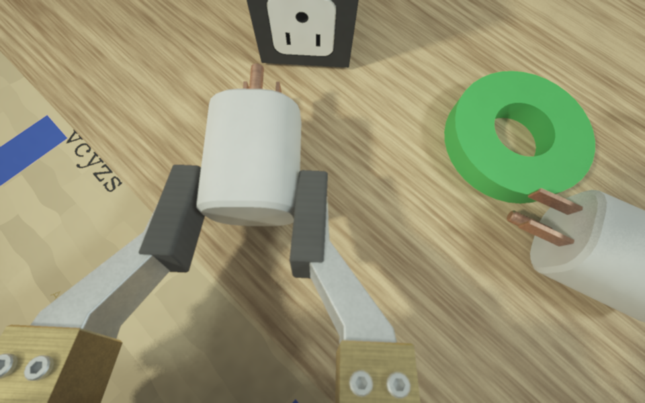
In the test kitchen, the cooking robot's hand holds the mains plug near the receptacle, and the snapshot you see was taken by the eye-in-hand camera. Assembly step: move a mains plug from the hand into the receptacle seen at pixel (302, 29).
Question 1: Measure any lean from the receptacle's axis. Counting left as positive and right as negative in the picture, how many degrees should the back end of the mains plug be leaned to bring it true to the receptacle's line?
2°
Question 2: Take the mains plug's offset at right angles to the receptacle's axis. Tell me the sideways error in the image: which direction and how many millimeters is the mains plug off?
Left, 14.3 mm
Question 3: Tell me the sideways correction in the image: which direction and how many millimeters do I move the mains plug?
Right, 14.3 mm
